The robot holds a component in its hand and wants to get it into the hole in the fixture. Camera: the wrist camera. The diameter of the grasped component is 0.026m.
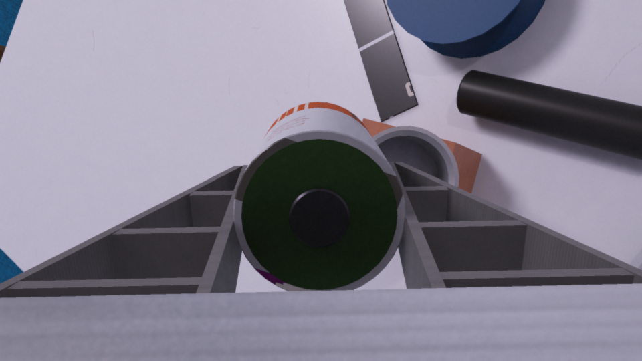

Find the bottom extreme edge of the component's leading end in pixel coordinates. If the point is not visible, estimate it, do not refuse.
[318, 214]

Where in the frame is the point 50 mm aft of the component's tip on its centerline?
[319, 216]

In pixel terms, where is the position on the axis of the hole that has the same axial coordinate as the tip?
[430, 186]

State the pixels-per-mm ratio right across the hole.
3.1

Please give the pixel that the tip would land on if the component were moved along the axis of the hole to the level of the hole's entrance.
[327, 159]

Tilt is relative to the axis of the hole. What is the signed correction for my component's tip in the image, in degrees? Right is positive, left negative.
3°

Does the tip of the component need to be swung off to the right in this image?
Yes.

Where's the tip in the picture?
[318, 158]

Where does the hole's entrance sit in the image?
[405, 178]

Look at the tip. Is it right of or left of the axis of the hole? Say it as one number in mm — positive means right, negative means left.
-25.4

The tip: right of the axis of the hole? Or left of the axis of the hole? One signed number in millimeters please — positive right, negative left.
-25.4

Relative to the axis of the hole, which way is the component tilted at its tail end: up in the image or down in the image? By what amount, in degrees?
down, 10°

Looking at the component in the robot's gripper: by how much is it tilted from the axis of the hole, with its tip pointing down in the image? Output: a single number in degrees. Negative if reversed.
-10

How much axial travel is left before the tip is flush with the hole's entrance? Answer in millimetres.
Can't tell exactly when looking along the axis: probably 56 to 78 mm. A side view would settle it.

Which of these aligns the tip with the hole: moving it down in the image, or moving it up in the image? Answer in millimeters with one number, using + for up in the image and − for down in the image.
-6.3

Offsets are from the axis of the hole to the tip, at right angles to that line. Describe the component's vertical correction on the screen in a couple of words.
Move it down

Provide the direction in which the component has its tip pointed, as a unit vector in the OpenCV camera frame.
[-0.01, -0.20, 0.98]

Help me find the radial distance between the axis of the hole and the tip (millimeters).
26.2 mm
